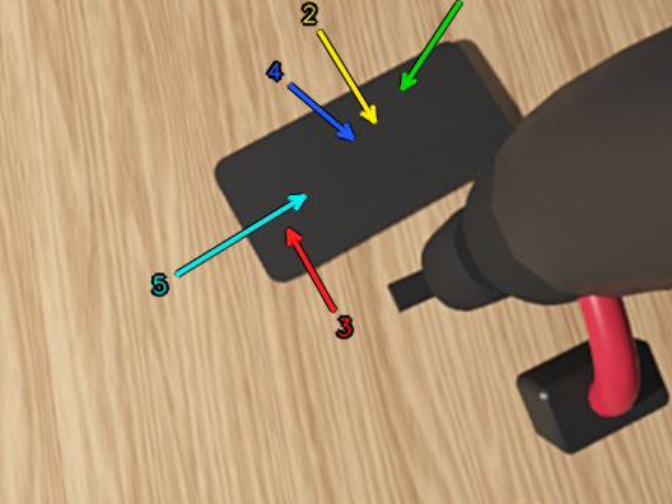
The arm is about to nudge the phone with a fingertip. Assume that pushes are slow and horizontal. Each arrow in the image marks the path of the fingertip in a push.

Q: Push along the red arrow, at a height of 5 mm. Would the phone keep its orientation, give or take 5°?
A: No.
